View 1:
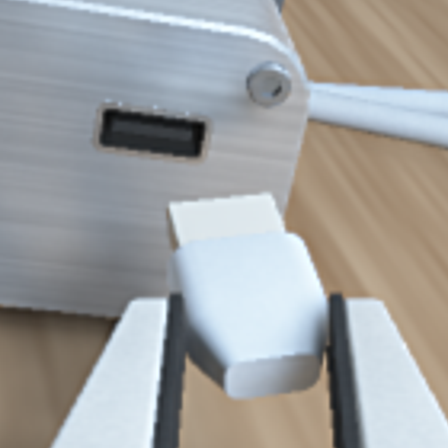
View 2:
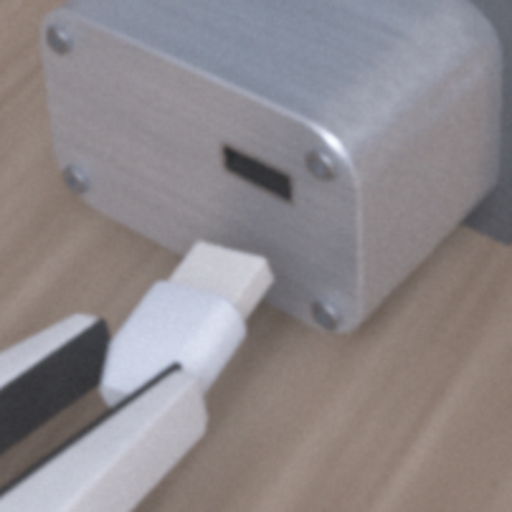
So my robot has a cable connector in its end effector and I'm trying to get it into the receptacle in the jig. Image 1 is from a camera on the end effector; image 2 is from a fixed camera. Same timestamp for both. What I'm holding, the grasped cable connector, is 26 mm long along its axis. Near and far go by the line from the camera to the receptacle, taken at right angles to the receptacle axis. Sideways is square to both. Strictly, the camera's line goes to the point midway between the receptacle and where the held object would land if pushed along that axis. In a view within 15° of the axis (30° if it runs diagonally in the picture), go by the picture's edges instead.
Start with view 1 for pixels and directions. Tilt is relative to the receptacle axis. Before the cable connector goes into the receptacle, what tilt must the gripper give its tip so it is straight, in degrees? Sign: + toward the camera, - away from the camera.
-9°
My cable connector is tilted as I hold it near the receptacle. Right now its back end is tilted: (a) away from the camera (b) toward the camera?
a
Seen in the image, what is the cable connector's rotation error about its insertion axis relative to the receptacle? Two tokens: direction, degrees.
anticlockwise 12
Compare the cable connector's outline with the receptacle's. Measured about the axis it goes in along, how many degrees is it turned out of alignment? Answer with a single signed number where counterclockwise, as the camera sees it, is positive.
+12 degrees
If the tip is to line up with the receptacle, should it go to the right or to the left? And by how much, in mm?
Left, 5 mm
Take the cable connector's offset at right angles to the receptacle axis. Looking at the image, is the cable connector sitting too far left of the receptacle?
No
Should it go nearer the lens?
Yes
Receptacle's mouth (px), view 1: (152, 133)
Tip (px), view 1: (219, 213)
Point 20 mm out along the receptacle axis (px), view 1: (165, 214)
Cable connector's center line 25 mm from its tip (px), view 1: (270, 369)
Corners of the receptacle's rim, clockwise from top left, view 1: (103, 107), (207, 121), (200, 159), (98, 145)
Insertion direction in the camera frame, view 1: [-0.13, -0.54, 0.83]
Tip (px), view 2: (235, 259)
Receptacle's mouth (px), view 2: (257, 172)
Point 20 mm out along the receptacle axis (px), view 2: (166, 253)
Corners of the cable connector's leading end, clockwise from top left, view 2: (197, 239), (266, 257), (274, 279), (206, 261)
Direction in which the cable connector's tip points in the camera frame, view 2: [0.57, -0.56, 0.60]
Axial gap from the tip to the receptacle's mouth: 14 mm
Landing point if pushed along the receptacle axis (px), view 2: (296, 204)
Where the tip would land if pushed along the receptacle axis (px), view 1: (206, 159)
